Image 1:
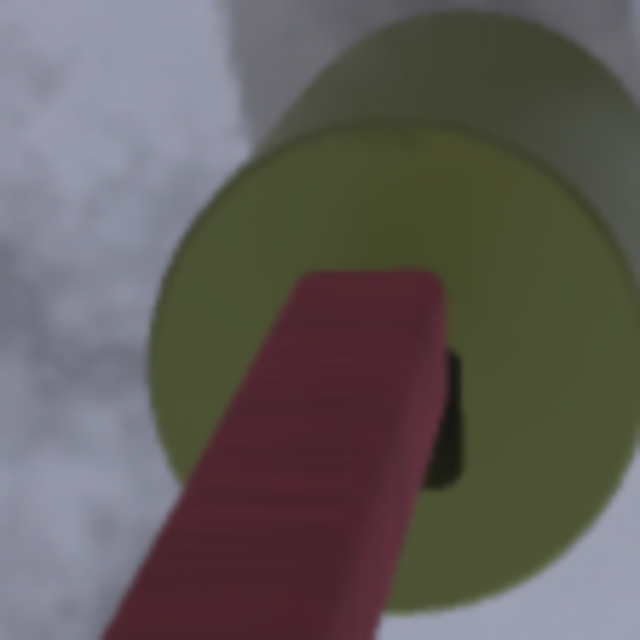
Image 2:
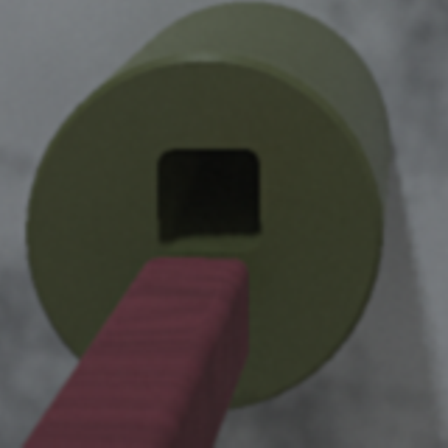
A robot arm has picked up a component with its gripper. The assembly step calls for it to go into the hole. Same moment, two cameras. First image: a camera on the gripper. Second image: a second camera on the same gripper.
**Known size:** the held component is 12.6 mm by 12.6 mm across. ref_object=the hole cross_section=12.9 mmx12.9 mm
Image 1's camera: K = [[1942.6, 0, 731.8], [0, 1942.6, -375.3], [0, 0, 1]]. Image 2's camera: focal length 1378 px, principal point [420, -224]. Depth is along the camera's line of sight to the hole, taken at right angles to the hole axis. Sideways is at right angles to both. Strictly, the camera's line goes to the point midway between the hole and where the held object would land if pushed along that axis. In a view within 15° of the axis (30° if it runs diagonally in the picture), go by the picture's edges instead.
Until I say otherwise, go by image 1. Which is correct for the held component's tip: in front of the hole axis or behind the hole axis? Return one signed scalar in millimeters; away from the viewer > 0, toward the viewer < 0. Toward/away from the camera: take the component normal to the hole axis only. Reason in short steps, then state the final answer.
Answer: Image 1: tip at [369, 345], hole at [389, 417]
Image 2: tip at [195, 312], hole at [209, 200]
Let g be the gap along the axis, d the offset away from image 1's camera, and s the offset to the right in image 1
s ≈ -4.1 mm
In image 1 it looks -4.5 mm out along the axis: 0.42 g + 0.91 d + 0.02 s = -4.5
In image 2 it looks 11.7 mm out along the axis: 0.31 g - 0.95 d + 0.06 s = 11.7
Solving: g = 9.8 mm, d = -9.4 mm
Final answer: -9.4

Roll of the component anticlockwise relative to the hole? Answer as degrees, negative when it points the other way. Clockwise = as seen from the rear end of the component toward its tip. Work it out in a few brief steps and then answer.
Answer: Across its tip, its midline runs from [293, 345] to [445, 344]
Matched to the hole, that would run from [293, 346] to [445, 343]
So it's rolled about 1° clockwise
Final answer: -1
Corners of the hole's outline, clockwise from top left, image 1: [315, 345], [461, 343], [464, 488], [318, 490]
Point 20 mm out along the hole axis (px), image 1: [344, 526]
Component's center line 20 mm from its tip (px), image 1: [324, 454]
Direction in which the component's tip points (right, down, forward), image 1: [-0.02, -0.03, 1.00]
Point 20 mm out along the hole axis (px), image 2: [181, 253]
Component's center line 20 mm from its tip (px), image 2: [158, 383]
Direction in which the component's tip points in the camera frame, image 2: [0.02, 0.03, 1.00]
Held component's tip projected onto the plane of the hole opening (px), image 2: [208, 283]
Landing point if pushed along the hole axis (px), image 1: [390, 301]
